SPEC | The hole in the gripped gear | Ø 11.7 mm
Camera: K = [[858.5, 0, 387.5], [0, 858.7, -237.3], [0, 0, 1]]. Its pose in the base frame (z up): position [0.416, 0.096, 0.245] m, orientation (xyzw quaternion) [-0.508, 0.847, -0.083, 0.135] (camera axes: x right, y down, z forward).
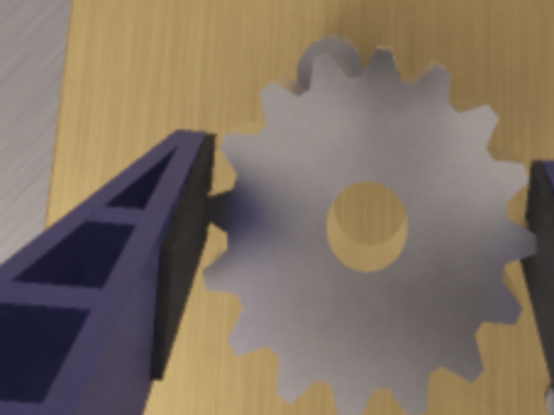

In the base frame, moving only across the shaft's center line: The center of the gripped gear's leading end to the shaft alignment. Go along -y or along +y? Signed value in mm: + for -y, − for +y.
2.7
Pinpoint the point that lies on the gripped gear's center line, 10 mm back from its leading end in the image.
[368, 218]
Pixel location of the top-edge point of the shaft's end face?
[330, 38]
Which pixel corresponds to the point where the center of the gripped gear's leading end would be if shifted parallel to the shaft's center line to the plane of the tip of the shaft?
[370, 199]
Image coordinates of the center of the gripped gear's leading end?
[370, 204]
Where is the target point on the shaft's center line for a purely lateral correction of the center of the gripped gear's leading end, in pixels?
[329, 75]
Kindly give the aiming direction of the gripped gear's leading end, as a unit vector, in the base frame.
[0.06, 0.12, -0.99]
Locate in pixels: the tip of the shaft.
[329, 74]
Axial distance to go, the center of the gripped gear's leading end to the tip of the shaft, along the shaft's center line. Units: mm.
Can't tell exactly when looking along the axis: about 0 to 14 mm. A look from the side would settle it.
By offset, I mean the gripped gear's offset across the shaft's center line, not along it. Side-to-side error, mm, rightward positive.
6.9 mm
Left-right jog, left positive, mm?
6.9 mm
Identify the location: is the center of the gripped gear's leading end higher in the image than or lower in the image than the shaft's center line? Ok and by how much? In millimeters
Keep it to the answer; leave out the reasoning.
Lower, 19.4 mm
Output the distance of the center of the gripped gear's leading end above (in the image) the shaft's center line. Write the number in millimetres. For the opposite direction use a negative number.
-19.4
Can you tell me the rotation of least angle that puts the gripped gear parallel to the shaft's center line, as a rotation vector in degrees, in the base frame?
[3, -2, 0]
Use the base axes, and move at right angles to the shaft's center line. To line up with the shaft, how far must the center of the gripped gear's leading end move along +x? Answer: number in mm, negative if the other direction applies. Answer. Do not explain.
20.4
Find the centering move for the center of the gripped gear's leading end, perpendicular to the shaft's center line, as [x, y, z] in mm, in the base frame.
[20.4, -2.7, 1.4]
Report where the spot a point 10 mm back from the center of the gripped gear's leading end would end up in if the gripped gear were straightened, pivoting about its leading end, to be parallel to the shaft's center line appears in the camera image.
[372, 218]
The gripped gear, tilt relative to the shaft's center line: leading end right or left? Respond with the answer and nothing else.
Right
